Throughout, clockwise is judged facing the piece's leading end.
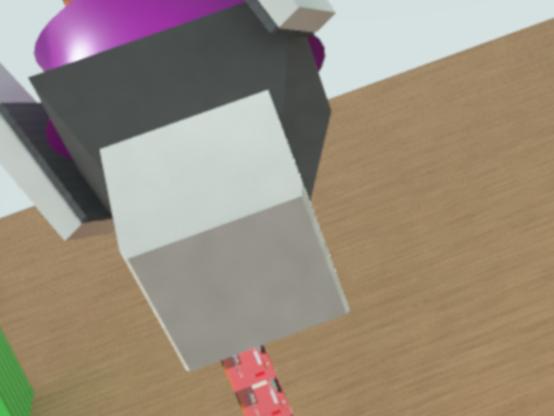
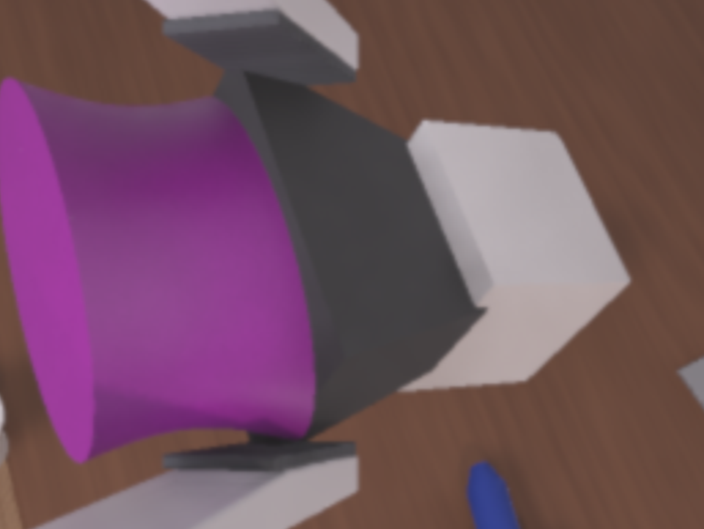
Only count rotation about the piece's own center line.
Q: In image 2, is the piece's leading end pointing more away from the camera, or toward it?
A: Away
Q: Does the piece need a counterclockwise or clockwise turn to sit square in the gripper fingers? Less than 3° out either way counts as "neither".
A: Counterclockwise
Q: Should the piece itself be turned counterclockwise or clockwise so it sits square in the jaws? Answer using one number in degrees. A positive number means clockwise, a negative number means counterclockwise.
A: -31
